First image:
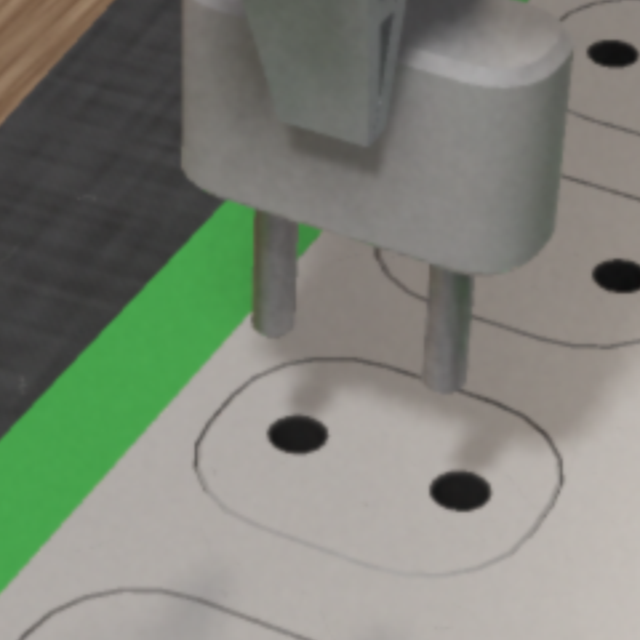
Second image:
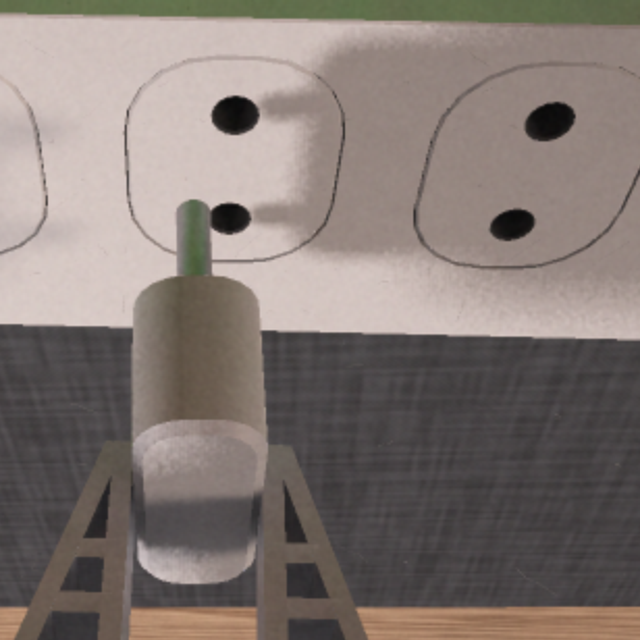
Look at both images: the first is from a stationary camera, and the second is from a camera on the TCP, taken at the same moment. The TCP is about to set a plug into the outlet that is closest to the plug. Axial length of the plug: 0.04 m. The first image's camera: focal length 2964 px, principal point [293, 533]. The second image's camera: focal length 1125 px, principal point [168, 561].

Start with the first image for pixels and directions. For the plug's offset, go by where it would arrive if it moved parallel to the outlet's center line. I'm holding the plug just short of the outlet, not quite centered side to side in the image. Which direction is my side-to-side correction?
Rightward.

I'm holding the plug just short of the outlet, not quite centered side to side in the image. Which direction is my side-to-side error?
Leftward.

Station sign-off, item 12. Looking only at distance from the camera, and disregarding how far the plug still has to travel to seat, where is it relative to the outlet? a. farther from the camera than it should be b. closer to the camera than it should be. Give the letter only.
b

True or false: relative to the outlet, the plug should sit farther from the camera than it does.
True

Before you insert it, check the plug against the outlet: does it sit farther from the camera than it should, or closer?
Closer

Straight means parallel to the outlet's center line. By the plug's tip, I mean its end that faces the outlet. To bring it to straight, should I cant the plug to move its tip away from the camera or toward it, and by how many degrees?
Tip away from the camera, 2.3°

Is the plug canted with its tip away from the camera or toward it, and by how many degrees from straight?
Tip toward the camera, 2.3°

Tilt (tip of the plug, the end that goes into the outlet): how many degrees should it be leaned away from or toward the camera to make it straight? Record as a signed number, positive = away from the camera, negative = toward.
2.3°
